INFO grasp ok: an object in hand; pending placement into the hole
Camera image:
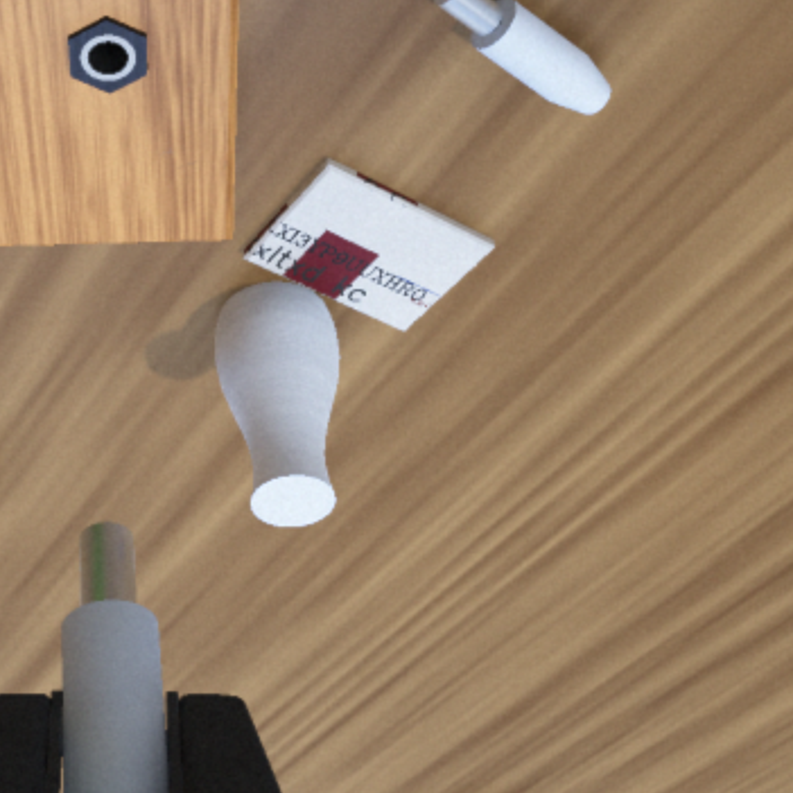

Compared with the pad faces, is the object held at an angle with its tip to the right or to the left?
left
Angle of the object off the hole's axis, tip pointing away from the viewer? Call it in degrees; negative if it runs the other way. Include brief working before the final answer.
If it were straight, the object would be seen about 54° from end-on
It's seen about 54° from end-on
Its rear end leans 54 - 54 = 0°
Final answer: 0
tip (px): [105, 532]
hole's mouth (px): [108, 58]
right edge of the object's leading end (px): [124, 531]
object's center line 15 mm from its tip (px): [111, 664]
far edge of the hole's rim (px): [107, 74]
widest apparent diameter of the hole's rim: 41 px
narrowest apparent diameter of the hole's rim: 34 px
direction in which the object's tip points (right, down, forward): [-0.03, -0.68, 0.74]
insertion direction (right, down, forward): [0.01, -0.68, 0.73]
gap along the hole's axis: 83.0 mm
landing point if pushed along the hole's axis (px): [110, 54]
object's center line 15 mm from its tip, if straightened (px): [104, 665]
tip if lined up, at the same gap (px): [103, 535]
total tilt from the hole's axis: 2°
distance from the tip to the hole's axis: 0.7 mm
